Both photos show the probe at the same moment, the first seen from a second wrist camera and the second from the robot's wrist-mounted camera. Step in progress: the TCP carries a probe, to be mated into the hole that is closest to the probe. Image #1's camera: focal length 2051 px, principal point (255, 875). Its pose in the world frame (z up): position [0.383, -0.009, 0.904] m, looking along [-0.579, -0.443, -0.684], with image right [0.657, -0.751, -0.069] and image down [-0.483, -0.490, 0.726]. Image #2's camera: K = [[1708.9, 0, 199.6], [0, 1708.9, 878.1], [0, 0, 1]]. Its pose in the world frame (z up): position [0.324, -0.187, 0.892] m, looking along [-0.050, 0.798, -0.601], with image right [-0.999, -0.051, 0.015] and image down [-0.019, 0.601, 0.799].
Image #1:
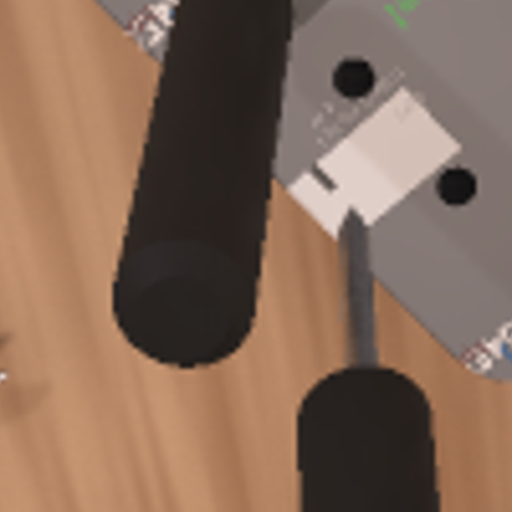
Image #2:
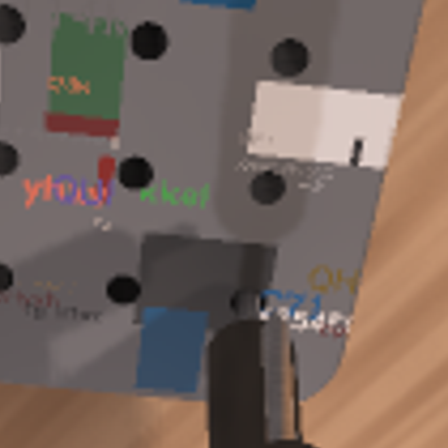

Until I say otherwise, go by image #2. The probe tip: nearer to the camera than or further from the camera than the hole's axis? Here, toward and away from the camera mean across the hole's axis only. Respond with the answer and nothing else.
Nearer

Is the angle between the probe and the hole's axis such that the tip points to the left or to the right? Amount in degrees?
0°

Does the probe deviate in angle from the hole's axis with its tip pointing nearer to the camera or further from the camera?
Further

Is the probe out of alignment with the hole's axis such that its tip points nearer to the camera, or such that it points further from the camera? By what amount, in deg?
4° further

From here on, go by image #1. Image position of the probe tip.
(352, 208)

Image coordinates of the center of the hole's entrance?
(353, 78)

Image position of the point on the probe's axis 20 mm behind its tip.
(359, 328)

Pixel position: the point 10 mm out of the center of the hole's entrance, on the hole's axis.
(350, 124)

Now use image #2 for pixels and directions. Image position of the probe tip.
(274, 310)

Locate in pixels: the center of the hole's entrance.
(267, 188)

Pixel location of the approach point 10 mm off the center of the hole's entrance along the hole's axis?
(270, 234)

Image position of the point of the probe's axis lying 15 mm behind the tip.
(278, 383)

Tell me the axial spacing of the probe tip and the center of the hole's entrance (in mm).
26.3

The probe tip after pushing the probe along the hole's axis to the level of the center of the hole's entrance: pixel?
(265, 182)

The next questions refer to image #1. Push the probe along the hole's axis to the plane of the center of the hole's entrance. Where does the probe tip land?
(361, 81)
